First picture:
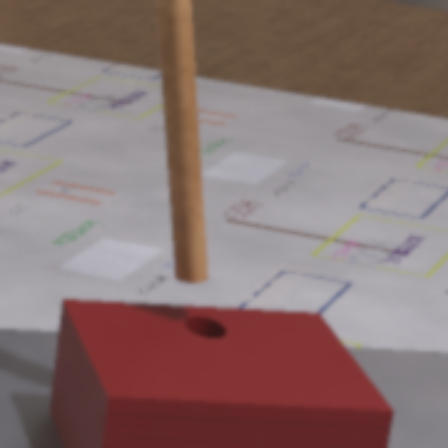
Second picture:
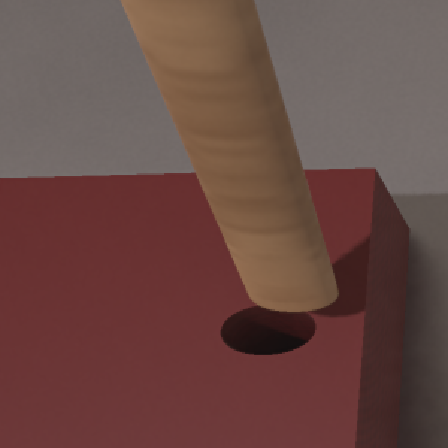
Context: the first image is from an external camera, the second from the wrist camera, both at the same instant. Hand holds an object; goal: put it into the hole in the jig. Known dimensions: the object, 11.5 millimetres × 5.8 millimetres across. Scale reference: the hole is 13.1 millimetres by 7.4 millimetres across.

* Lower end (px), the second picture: (293, 292)
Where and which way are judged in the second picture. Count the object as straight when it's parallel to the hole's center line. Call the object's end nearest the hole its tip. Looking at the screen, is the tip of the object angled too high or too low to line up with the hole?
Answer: Too low
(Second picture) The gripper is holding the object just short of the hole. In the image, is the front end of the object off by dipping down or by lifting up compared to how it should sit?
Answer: down
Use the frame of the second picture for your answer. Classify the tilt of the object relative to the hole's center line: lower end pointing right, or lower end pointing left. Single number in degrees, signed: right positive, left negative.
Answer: -7
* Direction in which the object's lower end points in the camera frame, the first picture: [0.11, 0.94, 0.32]
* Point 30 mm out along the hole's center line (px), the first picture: (228, 163)
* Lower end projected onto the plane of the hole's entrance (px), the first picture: (186, 316)
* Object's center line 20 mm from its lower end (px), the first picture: (184, 167)
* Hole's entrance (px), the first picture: (205, 327)
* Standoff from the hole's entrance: 7.4 mm
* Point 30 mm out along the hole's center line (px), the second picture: (171, 243)
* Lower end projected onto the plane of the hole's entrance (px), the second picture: (311, 311)
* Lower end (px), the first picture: (191, 277)
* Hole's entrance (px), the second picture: (268, 329)
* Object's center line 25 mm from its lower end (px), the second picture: (252, 178)
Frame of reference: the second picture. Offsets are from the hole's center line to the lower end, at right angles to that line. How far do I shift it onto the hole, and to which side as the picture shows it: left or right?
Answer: 5.7 mm to the left
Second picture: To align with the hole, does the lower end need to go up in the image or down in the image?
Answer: Down
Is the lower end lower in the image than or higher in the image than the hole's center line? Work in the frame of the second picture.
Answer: Higher
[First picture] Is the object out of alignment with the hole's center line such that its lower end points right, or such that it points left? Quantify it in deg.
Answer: 11 deg right
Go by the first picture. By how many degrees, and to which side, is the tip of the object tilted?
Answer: 11° to the right
